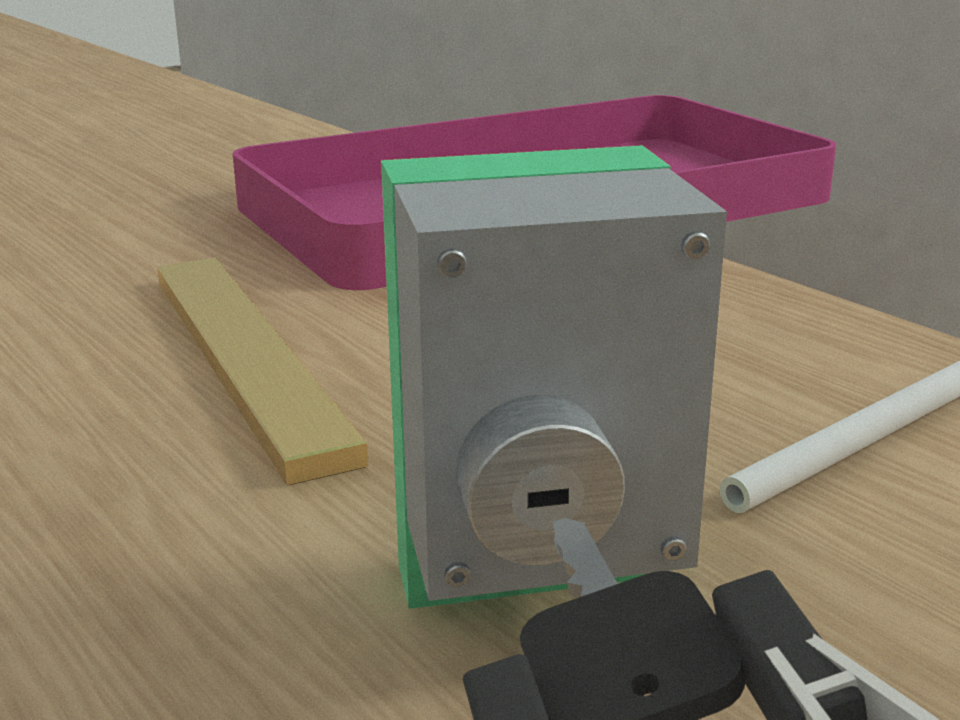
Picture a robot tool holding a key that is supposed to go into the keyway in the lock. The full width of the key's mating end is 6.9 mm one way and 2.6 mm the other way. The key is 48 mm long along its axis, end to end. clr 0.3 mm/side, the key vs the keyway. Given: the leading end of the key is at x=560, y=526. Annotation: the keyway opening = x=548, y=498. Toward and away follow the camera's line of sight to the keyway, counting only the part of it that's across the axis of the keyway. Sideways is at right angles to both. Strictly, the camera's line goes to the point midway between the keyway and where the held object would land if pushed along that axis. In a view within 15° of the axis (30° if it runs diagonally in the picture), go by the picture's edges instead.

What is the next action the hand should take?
Turn the key 14° clockwise, as seen from its tail end. Then push it straight in.

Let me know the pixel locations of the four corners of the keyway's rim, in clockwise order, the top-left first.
x=527, y=492, x=569, y=487, x=568, y=503, x=527, y=508

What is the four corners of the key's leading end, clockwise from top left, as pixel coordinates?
x=553, y=521, x=564, y=517, x=568, y=530, x=556, y=534

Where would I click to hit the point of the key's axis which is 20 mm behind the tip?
x=596, y=596

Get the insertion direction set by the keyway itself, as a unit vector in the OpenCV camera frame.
[-0.20, -0.40, 0.89]

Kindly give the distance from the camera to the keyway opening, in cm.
20.1 cm

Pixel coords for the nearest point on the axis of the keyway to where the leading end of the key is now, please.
x=562, y=526

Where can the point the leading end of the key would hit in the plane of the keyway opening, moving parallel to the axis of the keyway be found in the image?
x=546, y=497
